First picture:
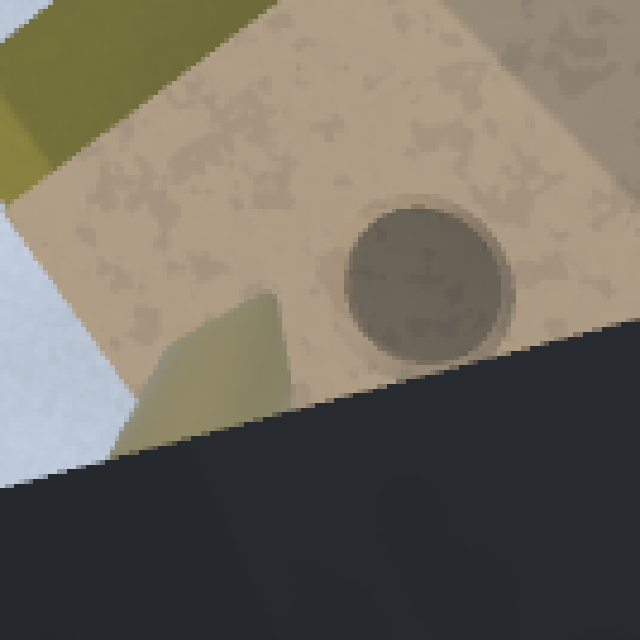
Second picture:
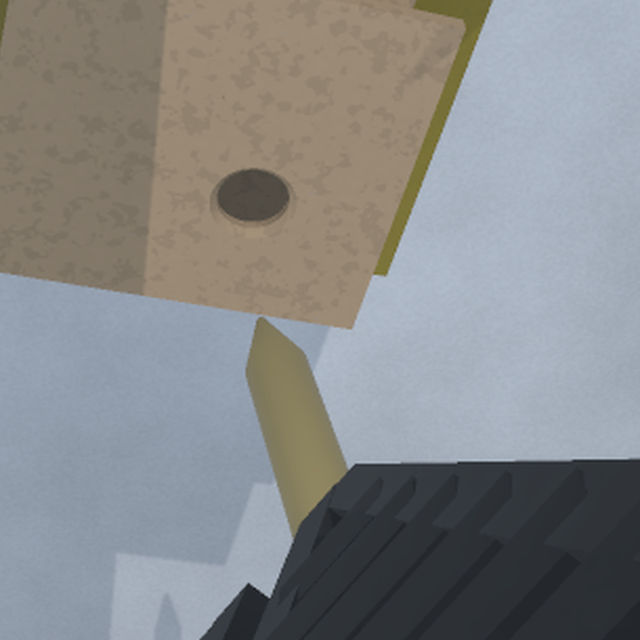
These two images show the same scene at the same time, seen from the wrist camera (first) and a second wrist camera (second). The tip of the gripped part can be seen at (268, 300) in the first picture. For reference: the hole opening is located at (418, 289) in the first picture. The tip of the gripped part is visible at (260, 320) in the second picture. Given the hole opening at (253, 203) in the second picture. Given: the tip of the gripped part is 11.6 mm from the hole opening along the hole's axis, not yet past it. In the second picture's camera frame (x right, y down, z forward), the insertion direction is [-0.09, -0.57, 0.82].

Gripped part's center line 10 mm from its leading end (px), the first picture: (207, 427)
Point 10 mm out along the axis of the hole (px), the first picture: (356, 344)
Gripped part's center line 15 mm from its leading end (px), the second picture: (295, 424)
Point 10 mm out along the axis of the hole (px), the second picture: (255, 277)
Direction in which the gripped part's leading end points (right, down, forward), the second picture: [-0.23, -0.39, 0.89]
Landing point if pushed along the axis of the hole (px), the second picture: (257, 233)
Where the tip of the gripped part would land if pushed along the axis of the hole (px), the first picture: (347, 240)
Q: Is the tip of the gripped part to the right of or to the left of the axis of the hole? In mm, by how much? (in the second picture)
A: 0.3 mm right
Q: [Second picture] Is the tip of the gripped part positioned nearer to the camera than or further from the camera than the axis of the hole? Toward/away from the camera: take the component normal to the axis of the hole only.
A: Further
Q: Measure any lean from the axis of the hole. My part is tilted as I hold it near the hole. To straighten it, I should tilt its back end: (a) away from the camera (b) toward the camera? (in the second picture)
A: a
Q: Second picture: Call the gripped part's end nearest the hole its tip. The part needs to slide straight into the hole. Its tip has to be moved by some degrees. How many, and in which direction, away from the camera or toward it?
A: 11 degrees, toward the camera.
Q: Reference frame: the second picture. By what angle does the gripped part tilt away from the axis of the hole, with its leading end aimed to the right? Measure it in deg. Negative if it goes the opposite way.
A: -8
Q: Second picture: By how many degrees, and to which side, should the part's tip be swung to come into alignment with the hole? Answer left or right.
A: 8 degrees, right
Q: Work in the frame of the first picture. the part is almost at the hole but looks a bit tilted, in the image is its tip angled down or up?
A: its tip is angled up.
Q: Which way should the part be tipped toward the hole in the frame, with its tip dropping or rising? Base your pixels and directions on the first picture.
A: dropping
